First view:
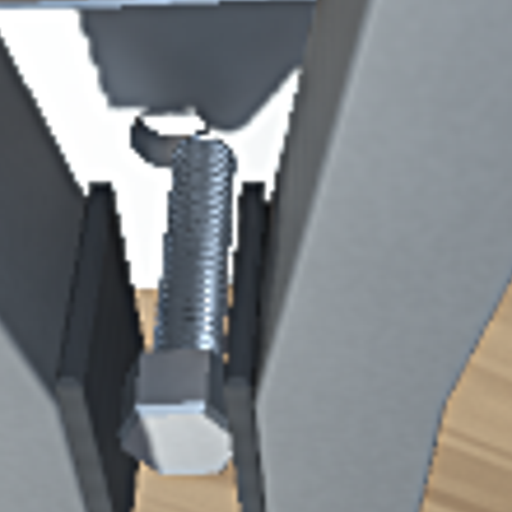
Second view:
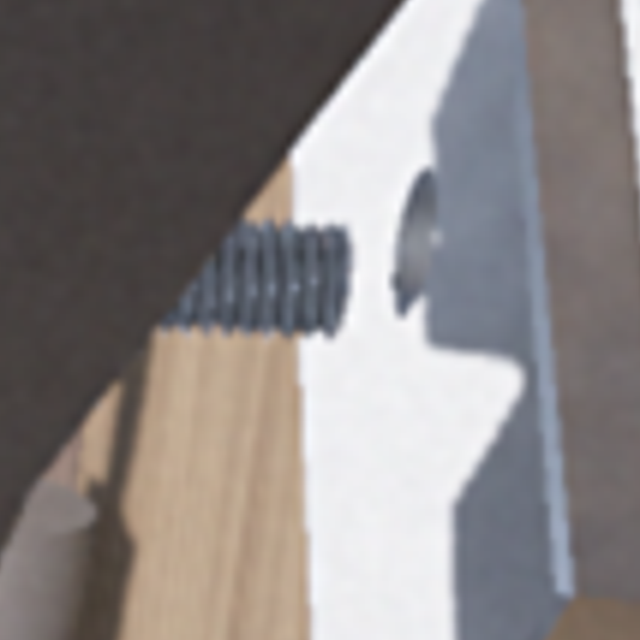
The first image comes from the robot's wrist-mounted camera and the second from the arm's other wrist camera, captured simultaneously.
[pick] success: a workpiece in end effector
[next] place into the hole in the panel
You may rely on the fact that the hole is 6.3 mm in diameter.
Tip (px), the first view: (204,157)
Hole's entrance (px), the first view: (169,139)
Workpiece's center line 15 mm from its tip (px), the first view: (191,313)
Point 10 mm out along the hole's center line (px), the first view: (157,230)
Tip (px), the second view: (342,282)
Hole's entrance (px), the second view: (413,242)
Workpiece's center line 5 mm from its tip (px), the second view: (215,276)
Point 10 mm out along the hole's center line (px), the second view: (165,221)
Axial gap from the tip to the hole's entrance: 3 mm
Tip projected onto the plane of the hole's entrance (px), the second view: (422,289)
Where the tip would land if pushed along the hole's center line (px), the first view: (207,129)
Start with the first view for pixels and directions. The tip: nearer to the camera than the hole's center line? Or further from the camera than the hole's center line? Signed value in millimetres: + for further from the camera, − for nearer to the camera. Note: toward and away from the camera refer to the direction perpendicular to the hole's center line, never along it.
-2
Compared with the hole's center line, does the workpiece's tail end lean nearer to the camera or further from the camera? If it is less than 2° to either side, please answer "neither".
Further
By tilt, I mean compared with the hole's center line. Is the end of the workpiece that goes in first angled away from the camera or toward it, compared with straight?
toward
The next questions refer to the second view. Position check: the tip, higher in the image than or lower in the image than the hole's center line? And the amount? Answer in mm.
2 mm lower
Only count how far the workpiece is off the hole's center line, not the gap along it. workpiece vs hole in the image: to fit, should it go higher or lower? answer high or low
high
